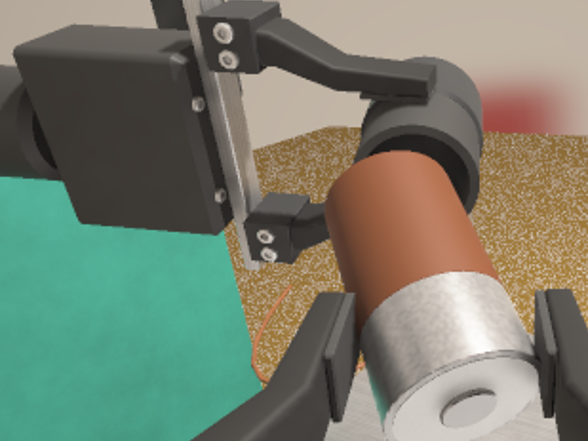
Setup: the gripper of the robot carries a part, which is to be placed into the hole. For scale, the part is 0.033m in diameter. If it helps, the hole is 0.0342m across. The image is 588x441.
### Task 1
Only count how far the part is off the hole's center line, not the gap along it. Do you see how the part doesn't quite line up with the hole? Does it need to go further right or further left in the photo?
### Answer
It needs to go further right.

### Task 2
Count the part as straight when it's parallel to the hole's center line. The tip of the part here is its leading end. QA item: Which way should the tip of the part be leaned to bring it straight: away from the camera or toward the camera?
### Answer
The tip should be leaned 7.6° away from the camera.

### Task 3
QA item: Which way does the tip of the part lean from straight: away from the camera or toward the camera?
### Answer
The tip leans 7.6° toward the camera.

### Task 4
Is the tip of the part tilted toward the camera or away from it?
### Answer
toward

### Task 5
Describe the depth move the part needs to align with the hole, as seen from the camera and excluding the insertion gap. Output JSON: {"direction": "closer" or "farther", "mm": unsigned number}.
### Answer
{"direction": "farther", "mm": 11}

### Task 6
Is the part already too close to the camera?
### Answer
Yes

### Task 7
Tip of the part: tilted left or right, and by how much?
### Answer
Left by 21.9°
